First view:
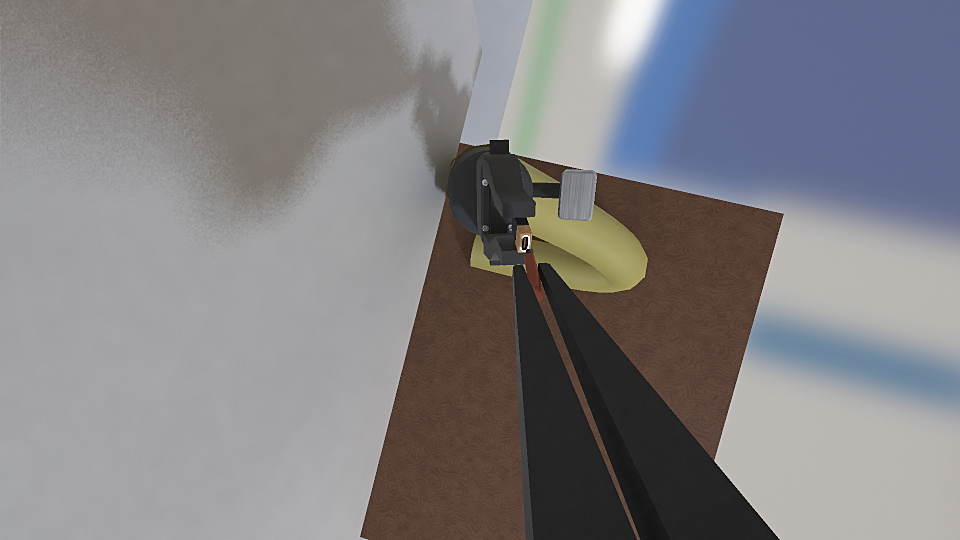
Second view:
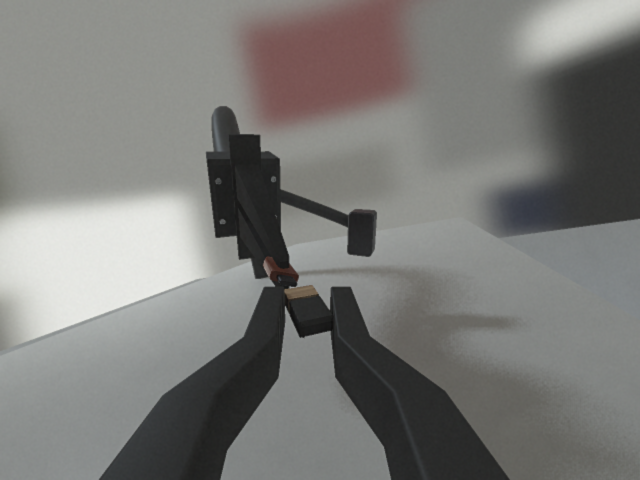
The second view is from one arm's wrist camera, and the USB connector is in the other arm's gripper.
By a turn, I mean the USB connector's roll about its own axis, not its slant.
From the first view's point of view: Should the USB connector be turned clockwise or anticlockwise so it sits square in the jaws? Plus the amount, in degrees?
clockwise, 19°

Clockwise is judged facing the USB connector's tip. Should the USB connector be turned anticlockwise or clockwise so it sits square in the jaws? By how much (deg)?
anticlockwise, 19°

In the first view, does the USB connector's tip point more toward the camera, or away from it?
away

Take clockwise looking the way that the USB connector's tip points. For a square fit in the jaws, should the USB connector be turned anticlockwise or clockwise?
clockwise

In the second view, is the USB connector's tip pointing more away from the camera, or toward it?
toward
